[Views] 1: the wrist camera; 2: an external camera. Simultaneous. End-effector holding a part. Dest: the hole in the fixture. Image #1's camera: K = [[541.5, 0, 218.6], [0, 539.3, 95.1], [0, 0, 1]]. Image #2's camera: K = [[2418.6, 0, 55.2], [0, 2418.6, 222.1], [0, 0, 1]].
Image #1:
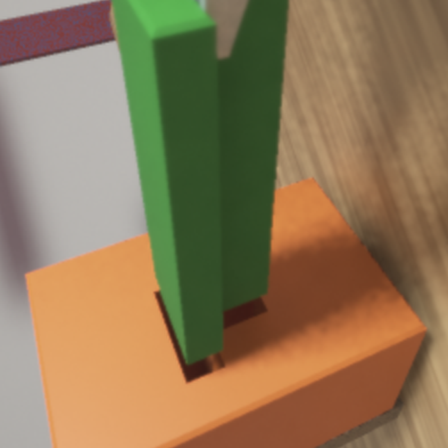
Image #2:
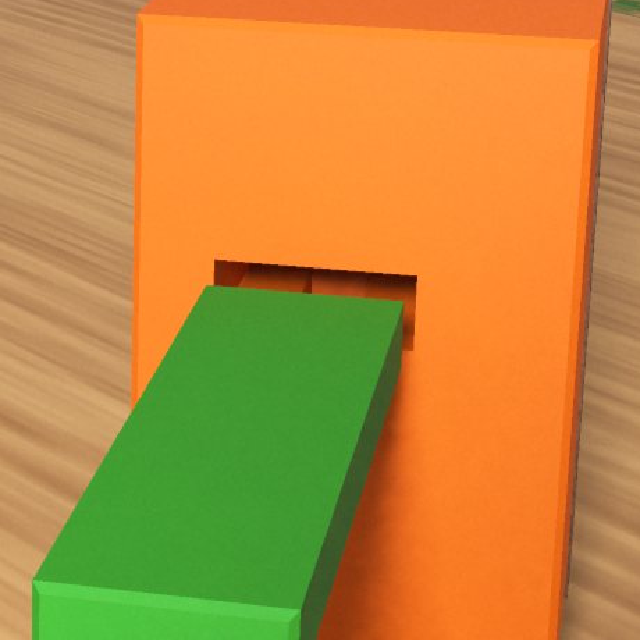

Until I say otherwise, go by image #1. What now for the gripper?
It's lined up and straight, so guide it straight in.
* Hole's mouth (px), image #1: (216, 315)
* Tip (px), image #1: (217, 301)
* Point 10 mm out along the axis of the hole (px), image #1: (215, 300)
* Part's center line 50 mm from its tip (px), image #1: (213, 204)
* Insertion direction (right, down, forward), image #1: [0.01, 0.78, 0.62]
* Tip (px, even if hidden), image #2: (301, 383)
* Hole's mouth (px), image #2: (311, 363)
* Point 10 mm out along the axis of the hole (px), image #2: (302, 383)
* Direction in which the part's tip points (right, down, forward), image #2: [0.24, -0.29, 0.93]
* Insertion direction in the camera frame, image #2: [0.24, -0.29, 0.93]
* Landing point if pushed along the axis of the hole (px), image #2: (309, 365)
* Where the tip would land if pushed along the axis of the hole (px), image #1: (217, 316)
